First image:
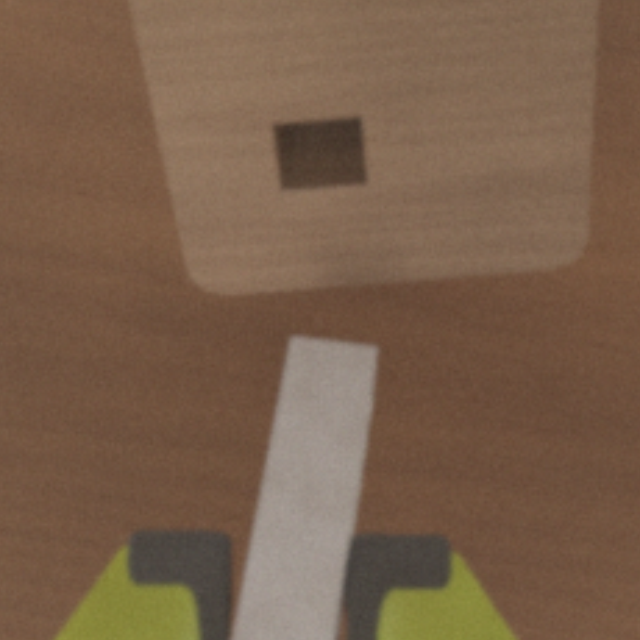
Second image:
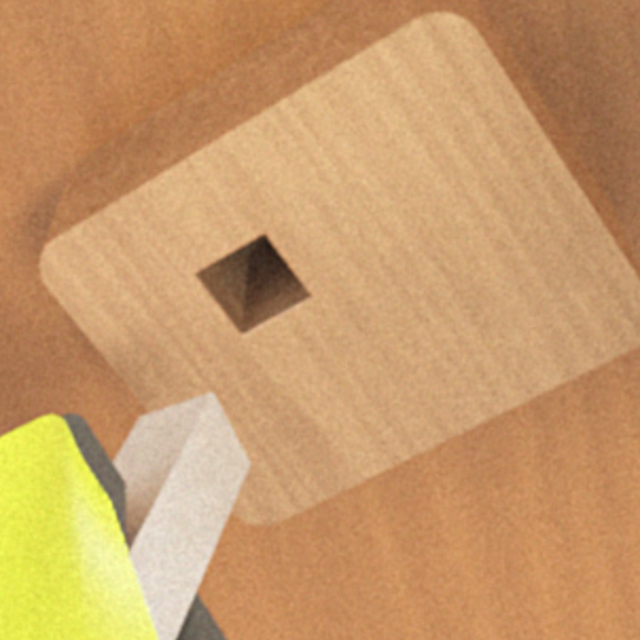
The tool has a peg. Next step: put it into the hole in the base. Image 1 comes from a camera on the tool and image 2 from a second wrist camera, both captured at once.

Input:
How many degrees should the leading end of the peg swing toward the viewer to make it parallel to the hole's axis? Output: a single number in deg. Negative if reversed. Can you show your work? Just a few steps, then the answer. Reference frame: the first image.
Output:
If it were straight, the peg would be seen about 48° from end-on
It's seen about 55° from end-on
Its rear end leans 55 - 48 = 7° away from the viewer, so its leading end points toward the viewer
=> -7

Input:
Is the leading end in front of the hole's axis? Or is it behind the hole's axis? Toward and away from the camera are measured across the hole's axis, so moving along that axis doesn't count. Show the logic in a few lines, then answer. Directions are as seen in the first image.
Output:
The first image: leading end at (333, 363), hole at (320, 156)
The second image: leading end at (196, 437), hole at (252, 286)
Let g be the gap along the axis, d the offset away from the first image's camera, and s the offset to the right in the first image
s ≈ 0.6 mm
In the first image it looks 20.0 mm out along the axis: 0.64 g + 0.77 d = 20.0
In the second image it looks -4.3 mm across the axis (right is positive): -0.83 d + 0.56 s = -4.3
Solving: g = 24.5 mm, d = 5.6 mm
=> Behind

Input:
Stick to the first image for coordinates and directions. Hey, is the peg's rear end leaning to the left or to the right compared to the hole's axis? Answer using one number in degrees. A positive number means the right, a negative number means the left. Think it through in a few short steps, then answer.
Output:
Leading end at (333, 363)
20 mm back along its center line: (302, 546)
If it were straight, that would be at (339, 534)
The difference has a component of 37.4 px to the left
At about 11.43 px/mm, that's 37.4 / 11.43 = 3.3 mm
Its rear end leans asin(3.3 / 20) = 9° that way, so its leading end points to the right
=> -9

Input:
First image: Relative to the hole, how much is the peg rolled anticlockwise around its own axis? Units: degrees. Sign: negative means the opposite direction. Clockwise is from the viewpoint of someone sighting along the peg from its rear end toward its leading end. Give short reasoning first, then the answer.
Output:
Across its leading end, its midline runs from (296, 358) to (370, 368)
Matched to the hole, that would run from (296, 360) to (370, 365)
So it's rolled about 7° clockwise
=> -7
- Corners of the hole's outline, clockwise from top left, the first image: (272, 125), (361, 118), (367, 185), (282, 192)
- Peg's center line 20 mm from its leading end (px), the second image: (136, 554)
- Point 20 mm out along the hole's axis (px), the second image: (245, 385)
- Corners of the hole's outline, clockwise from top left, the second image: (194, 274), (264, 234), (311, 297), (241, 336)
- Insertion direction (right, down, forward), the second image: [0.12, -0.43, 0.89]
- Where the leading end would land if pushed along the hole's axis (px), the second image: (211, 311)
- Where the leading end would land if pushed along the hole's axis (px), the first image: (327, 196)

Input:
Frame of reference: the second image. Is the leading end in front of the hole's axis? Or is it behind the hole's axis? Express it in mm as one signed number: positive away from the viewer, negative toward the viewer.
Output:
3.7

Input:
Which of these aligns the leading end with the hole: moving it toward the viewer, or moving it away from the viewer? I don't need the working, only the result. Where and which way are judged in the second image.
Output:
Toward
